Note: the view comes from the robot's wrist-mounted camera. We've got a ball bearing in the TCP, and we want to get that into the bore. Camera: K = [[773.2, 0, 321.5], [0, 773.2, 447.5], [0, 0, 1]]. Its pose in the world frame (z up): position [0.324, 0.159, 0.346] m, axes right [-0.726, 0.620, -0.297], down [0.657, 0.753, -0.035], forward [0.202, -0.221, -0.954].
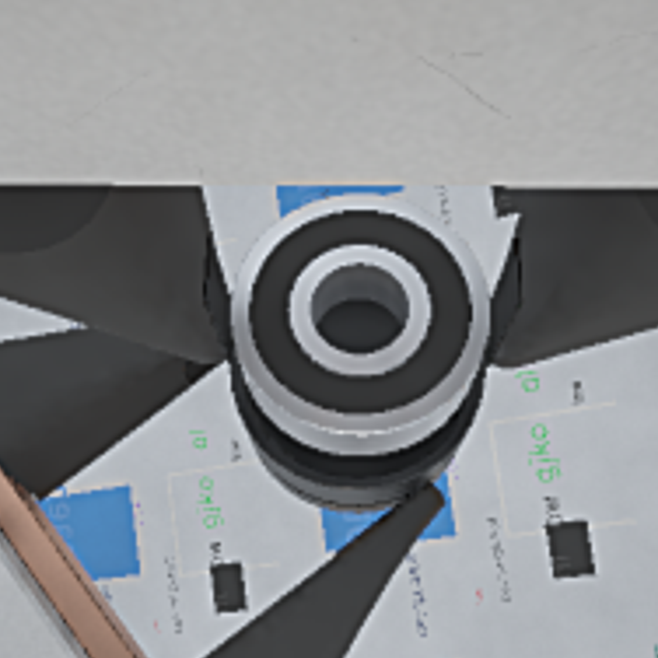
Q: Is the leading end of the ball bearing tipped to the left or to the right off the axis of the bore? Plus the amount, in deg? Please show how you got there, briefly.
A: Leading end at (358, 340)
10 mm back along its center line: (359, 313)
If it were straight, that would be at (359, 313)
The difference has a component of 0.0 px to the left
At about 6.78 px/mm, that's 0.0 / 6.78 = 0.0 mm
Its rear end leans asin(0.0 / 10) = 0° that way
=> 0°

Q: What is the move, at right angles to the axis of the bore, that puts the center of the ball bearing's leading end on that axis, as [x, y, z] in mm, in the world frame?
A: [0.1, 0.1, 0.0]

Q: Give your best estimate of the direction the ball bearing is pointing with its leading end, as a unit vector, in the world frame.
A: [0.34, 0.00, -0.94]
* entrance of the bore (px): (357, 364)
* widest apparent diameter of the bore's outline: 224 px
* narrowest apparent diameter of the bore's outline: 209 px
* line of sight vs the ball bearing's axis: 23°
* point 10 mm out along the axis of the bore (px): (358, 341)
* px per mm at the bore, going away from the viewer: 5.4
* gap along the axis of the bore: 10.5 mm
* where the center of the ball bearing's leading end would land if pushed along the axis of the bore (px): (357, 364)
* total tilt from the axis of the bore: 0°
